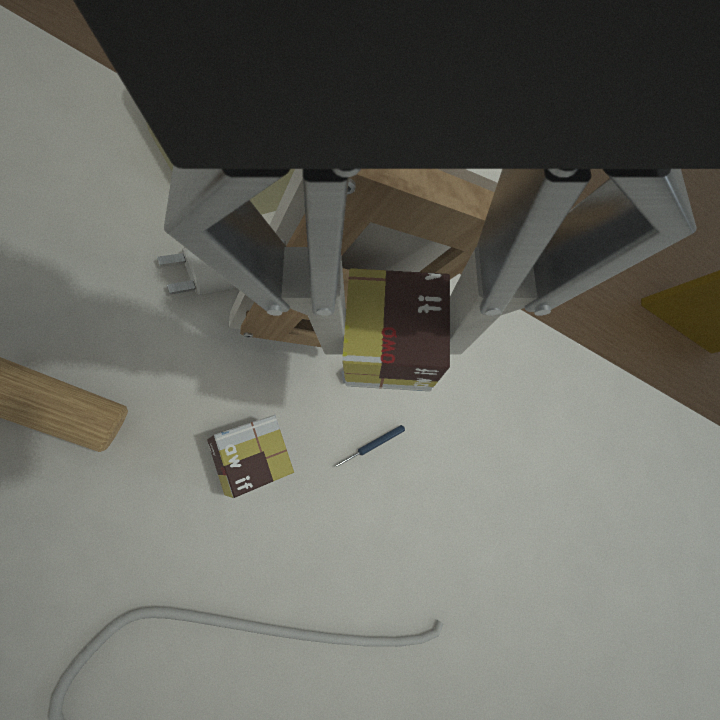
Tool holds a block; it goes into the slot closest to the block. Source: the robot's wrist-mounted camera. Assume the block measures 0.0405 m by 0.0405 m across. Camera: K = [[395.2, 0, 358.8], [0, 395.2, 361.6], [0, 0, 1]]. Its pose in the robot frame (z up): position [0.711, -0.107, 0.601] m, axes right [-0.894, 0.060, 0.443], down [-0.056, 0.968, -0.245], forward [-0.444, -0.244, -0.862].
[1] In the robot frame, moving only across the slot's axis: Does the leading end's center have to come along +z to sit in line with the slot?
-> yes
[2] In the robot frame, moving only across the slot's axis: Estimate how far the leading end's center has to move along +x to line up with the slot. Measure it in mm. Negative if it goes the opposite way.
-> 4
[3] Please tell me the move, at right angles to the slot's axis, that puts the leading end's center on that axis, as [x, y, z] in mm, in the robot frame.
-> [3.6, -0.2, 2.5]
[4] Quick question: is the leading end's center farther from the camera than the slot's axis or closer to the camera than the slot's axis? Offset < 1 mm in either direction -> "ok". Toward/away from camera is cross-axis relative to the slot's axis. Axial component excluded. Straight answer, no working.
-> farther
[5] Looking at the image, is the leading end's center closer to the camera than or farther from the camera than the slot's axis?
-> farther
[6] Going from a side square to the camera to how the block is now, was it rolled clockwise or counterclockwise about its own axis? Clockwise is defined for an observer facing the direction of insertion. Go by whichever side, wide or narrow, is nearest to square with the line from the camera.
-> clockwise
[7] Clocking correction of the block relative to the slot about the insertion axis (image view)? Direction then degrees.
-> CW 26 deg
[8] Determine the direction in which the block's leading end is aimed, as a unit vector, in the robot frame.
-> [-0.13, -0.99, 0.02]
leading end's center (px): [395, 292]
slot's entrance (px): [390, 263]
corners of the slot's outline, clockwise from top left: [371, 226], [457, 252], [404, 291], [329, 274]
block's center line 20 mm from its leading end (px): [393, 334]
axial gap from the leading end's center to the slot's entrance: 13 mm
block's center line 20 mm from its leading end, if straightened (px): [396, 334]
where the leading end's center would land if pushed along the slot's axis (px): [394, 268]
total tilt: 4°
